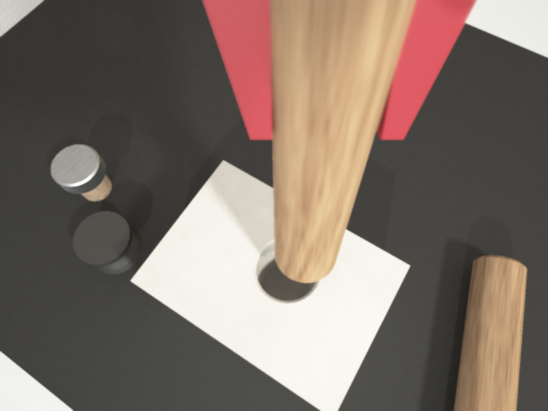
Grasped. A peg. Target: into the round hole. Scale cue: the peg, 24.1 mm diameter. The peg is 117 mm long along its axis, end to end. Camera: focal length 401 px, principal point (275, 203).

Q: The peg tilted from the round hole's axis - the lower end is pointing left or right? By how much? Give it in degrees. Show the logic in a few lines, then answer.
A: Lower end at (305, 255)
50 mm back along its center line: (315, 182)
If it were straight, that would be at (317, 205)
The difference has a component of 0.8 px left
At about 3.55 px/mm, that's 0.8 / 3.55 = 0.2 mm
Its top leans asin(0.2 / 50) = 0° that way
Answer: 0 deg
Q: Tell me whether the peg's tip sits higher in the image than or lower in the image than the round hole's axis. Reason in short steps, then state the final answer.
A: Lower end at (305, 255), round hole at (287, 268)
Gap along the axis ≈ 8.6 mm
Pushed straight in, it lands at (303, 260)
Its miss has a component of 8.0 px up in the image
Scale that way ≈ 2.39 px/mm
Offset = 8.0 / 2.39 = 3.3 mm
Answer: Higher
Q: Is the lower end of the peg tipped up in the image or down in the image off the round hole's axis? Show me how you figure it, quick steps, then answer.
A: Lower end at (305, 255)
50 mm back along its center line: (315, 182)
If it were straight, that would be at (317, 205)
The difference has a component of 23.8 px up in the image
At about 3.23 px/mm, that's 23.8 / 3.23 = 7.4 mm
Its top leans asin(7.4 / 50) = 9° that way, so its lower end points down in the image
Answer: Down
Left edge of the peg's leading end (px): (279, 255)
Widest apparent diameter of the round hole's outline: 63 px
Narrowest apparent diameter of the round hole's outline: 61 px
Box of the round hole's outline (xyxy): [256, 239, 318, 300]
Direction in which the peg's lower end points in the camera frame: [0.00, 0.53, 0.85]
